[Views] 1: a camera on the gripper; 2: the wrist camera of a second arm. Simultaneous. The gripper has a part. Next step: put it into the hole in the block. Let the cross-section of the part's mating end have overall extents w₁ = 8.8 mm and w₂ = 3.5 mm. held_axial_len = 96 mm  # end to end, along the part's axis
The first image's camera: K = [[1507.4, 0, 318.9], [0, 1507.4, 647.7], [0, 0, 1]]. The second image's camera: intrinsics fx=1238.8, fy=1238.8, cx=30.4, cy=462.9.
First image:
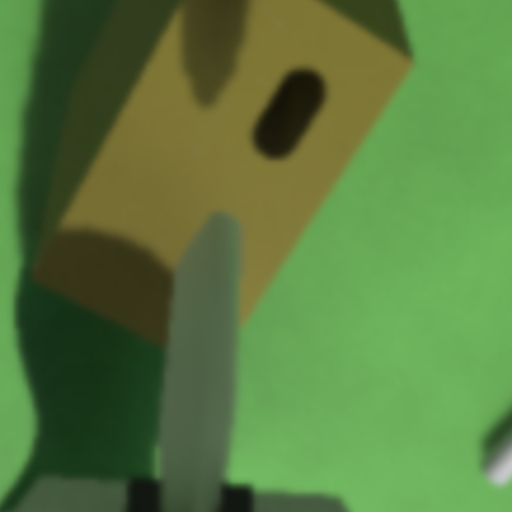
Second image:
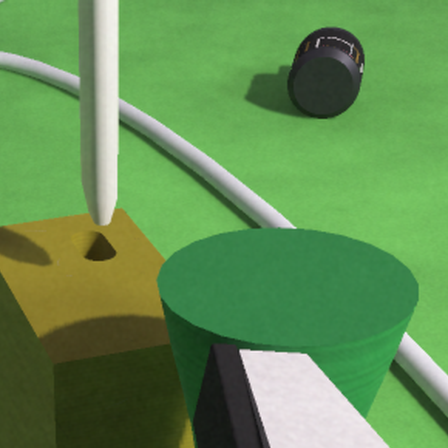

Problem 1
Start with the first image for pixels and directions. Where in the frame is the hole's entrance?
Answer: (289, 114)
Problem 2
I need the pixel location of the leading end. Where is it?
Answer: (209, 232)
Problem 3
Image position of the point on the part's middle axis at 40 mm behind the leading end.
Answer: (194, 460)
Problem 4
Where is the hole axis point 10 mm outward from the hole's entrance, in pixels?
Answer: (292, 153)
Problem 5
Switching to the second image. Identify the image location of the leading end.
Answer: (99, 216)
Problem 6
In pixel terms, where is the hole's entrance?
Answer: (93, 245)
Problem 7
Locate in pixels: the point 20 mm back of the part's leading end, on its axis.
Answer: (98, 64)
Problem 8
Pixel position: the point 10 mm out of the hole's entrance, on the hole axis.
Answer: (92, 179)
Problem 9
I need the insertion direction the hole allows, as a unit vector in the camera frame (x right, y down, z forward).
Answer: [0.04, 0.82, 0.58]
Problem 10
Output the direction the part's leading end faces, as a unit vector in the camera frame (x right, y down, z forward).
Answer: [0.04, 0.80, 0.60]
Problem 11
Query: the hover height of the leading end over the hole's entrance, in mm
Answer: 9.6 mm
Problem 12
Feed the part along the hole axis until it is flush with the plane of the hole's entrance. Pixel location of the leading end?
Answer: (99, 283)
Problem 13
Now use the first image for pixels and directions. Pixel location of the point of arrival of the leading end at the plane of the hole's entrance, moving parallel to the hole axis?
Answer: (210, 192)
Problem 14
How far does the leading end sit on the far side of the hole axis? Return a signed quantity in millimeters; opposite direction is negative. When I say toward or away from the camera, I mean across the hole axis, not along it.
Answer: 8.2
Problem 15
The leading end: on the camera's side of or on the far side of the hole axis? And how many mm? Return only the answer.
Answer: far side, 8.2 mm
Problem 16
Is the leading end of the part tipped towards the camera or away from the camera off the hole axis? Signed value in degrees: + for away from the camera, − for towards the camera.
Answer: -1.1
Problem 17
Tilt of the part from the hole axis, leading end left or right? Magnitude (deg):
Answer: right, 1.3°
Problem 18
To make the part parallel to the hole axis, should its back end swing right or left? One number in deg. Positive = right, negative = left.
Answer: 1.3
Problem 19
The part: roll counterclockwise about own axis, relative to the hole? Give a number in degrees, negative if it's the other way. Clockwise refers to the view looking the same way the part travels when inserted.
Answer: -4.8
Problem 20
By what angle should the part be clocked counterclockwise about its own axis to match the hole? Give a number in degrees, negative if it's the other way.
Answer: 4.8
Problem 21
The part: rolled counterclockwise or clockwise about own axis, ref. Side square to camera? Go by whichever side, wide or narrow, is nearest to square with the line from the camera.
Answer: clockwise
